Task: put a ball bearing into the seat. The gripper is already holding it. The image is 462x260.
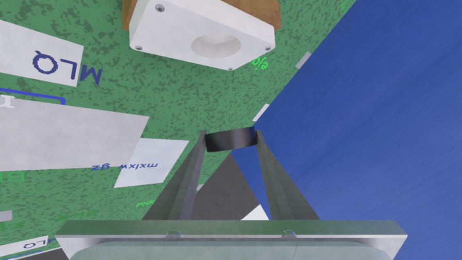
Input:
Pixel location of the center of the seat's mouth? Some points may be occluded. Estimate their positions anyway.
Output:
[216, 47]
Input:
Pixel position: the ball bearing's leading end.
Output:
[229, 130]
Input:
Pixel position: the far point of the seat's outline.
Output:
[217, 58]
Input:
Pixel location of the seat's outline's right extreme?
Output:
[241, 46]
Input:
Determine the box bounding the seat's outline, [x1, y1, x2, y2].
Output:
[190, 33, 241, 58]
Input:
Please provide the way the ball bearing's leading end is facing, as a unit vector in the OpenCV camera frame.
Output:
[-0.16, -0.99, 0.03]
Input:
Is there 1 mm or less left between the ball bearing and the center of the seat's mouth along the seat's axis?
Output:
no
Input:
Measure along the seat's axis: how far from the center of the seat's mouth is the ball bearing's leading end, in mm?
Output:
60.3 mm
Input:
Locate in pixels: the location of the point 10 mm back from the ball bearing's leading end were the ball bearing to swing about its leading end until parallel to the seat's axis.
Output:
[230, 144]
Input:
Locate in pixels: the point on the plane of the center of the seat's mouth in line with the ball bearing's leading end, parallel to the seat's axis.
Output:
[224, 46]
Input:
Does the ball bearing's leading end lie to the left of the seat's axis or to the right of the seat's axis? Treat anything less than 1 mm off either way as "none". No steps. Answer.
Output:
right
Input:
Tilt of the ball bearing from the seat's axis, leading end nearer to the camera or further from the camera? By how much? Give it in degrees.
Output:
1° nearer
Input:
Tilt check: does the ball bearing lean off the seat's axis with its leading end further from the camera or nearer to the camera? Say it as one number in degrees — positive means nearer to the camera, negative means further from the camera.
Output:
1
